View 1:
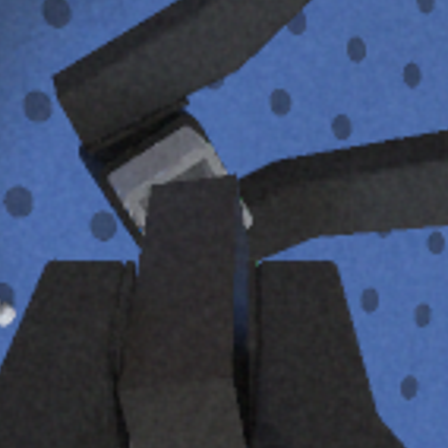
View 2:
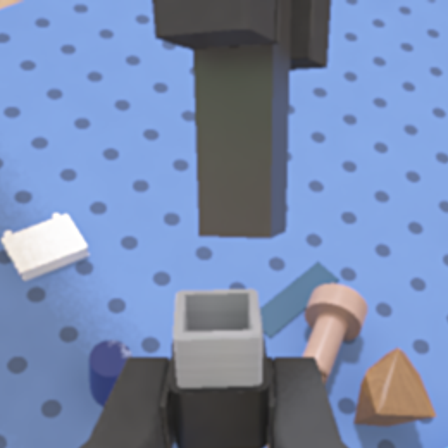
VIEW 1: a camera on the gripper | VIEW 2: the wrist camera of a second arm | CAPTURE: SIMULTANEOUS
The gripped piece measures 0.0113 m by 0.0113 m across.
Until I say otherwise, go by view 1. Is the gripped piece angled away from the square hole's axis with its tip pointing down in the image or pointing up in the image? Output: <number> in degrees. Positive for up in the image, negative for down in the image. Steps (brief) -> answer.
Tip at [201, 217]
30 mm back along its center line: [191, 346]
If it were straight, that would be at [279, 303]
The difference has a component of 37.6 px down in the image
At about 8.29 px/mm, that's 37.6 / 8.29 = 4.5 mm
Its rear end leans asin(4.5 / 30) = 9° that way, so its tip points up in the image
So: 9
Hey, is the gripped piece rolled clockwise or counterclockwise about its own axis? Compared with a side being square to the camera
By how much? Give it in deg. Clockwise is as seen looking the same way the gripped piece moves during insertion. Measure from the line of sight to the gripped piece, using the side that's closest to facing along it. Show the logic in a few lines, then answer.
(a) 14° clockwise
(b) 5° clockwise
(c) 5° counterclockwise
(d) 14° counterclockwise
Across its tip, its midline runs from [159, 223] to [242, 212]
Square to the camera, that would run from [158, 214] to [243, 221]
So it's rolled about 14° counterclockwise
So: d
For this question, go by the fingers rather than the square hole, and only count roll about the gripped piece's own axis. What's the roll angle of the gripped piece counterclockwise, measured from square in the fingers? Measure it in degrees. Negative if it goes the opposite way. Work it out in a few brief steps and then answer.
Across its tip, its midline runs from [159, 223] to [242, 212]
Square in the fingers, that would run from [158, 217] to [243, 218]
So it's rolled about 9° counterclockwise
So: 9
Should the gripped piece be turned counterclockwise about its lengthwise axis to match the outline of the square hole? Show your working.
Across its tip, its midline runs from [159, 223] to [242, 212]
Matched to the square hole, that would run from [164, 234] to [238, 200]
So it's rolled about 18° clockwise
So: yes
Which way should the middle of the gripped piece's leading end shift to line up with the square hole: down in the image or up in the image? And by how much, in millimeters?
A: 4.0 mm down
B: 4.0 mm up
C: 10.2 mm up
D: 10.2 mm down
A
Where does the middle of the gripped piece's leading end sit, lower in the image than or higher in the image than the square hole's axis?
higher
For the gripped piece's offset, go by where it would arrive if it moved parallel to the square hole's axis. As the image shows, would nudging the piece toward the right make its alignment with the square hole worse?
No
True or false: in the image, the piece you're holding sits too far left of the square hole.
True
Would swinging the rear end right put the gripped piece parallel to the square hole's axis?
yes
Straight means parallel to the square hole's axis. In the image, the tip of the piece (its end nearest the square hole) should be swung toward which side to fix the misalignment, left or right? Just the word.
left
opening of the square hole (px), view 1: [190, 211]
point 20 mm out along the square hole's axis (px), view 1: [233, 258]
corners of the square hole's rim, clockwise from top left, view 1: [137, 201], [205, 157], [241, 221], [176, 263]
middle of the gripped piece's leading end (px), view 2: [244, 233]
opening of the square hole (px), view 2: [217, 311]
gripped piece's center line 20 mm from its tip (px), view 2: [243, 91]
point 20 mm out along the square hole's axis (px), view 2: [213, 199]
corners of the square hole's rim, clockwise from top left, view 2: [184, 294], [248, 292], [252, 330], [183, 332]
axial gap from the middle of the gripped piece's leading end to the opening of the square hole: 14.2 mm
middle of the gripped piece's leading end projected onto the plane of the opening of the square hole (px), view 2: [244, 309]
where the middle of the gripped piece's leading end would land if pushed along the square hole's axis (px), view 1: [172, 186]
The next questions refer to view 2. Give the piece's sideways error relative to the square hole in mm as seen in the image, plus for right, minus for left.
+4.7 mm
